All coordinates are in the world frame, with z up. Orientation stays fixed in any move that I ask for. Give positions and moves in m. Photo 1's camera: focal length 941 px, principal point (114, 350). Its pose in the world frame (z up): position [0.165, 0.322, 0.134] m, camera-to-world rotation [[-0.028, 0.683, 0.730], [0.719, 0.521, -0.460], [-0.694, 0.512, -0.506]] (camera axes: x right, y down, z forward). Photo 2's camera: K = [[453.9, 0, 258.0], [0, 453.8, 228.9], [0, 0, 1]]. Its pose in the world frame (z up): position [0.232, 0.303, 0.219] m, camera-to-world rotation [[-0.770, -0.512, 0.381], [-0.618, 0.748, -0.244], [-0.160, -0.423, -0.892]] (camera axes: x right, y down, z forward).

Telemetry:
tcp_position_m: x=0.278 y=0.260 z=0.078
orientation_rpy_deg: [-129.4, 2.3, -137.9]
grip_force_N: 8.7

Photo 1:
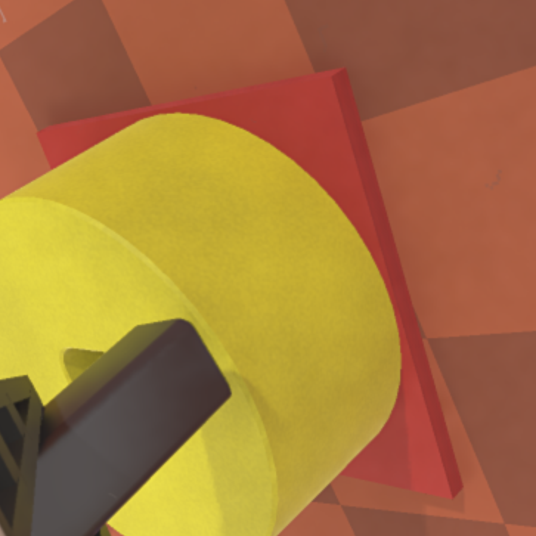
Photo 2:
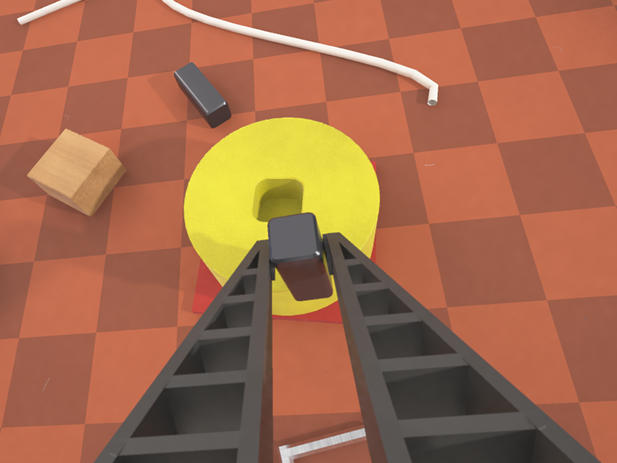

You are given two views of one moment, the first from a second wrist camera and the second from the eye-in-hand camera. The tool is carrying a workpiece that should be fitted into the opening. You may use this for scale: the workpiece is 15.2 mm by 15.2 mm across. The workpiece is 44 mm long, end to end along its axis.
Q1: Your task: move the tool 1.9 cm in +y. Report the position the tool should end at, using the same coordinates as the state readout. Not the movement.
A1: x=0.278 y=0.279 z=0.078
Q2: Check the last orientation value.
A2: [-129.4, 2.3, -137.9]
